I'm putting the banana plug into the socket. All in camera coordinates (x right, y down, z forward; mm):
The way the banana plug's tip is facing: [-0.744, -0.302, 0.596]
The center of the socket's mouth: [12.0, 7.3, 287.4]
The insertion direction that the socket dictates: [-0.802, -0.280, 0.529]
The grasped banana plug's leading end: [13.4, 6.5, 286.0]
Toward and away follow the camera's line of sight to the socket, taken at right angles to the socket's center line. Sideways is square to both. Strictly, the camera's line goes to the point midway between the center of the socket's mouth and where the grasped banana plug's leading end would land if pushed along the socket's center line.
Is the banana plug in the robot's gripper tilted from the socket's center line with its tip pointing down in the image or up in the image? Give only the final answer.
Up
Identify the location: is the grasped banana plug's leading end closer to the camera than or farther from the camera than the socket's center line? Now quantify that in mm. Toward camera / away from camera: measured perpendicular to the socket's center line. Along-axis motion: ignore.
0.6 mm closer
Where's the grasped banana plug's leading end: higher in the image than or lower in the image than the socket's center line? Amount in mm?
1.2 mm higher
